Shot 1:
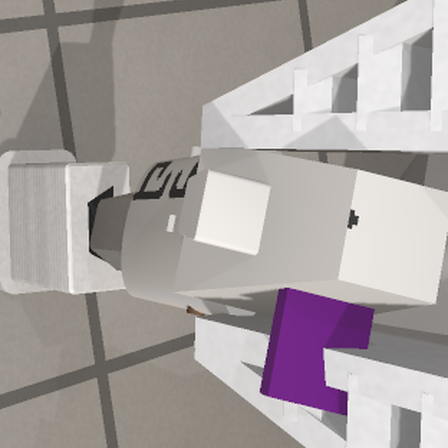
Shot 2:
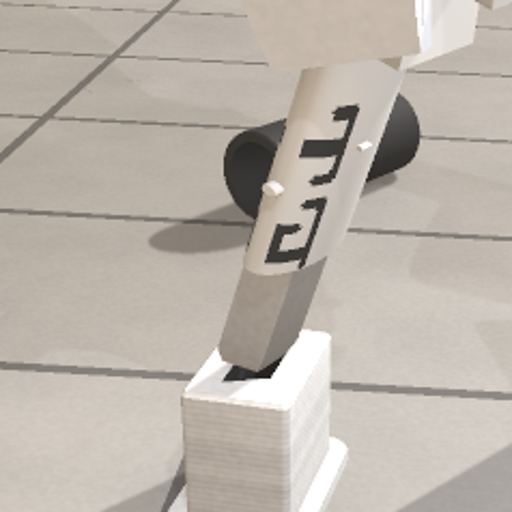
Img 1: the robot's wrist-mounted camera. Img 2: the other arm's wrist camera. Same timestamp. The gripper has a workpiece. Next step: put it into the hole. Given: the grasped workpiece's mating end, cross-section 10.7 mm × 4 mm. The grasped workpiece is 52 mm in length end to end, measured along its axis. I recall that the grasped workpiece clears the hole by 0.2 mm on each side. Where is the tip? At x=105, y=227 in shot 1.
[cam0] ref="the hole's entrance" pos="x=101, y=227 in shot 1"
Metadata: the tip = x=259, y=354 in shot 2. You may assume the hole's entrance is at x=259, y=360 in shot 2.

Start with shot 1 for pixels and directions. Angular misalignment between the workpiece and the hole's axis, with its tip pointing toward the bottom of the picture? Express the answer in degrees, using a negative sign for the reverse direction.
2
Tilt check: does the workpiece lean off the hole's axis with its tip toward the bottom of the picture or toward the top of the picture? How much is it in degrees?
Down, 2°
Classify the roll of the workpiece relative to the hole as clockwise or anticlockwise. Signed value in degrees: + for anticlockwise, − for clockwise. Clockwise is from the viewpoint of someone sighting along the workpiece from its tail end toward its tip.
-16
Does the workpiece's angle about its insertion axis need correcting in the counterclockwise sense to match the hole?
Yes.
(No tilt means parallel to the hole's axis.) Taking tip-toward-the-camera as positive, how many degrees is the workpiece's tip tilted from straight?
-19 degrees
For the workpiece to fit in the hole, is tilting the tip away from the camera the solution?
No
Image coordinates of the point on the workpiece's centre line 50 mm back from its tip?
x=379, y=235
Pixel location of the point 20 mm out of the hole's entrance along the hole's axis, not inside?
x=223, y=239
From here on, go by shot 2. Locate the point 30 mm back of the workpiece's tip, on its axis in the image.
x=354, y=75
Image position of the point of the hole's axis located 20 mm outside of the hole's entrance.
x=255, y=163
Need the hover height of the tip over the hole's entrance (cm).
0.07 cm
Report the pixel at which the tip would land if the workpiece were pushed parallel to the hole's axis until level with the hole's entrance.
x=259, y=360
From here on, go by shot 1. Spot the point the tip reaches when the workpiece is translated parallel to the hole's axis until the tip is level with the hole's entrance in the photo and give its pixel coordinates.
x=101, y=227
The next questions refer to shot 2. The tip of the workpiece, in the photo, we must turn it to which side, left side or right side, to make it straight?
right
